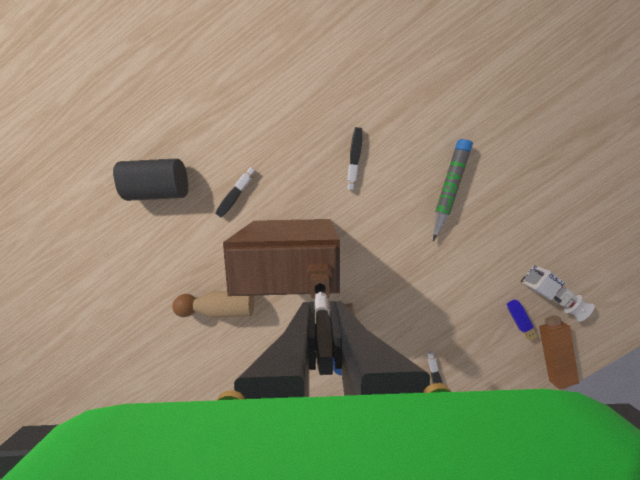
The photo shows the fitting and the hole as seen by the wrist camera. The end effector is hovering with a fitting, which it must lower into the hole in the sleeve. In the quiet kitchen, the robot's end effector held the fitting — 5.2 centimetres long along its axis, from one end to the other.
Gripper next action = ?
It's lined up and straight, so slide it straight in.

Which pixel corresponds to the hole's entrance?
(320, 288)

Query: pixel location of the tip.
(320, 297)

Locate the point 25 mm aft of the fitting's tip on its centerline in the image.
(322, 322)

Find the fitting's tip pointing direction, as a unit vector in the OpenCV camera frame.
[-0.03, -0.21, 0.98]

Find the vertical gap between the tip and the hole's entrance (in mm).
11.1

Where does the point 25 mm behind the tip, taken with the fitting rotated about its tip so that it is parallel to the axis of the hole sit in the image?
(322, 322)

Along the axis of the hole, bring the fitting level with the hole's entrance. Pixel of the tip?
(320, 288)
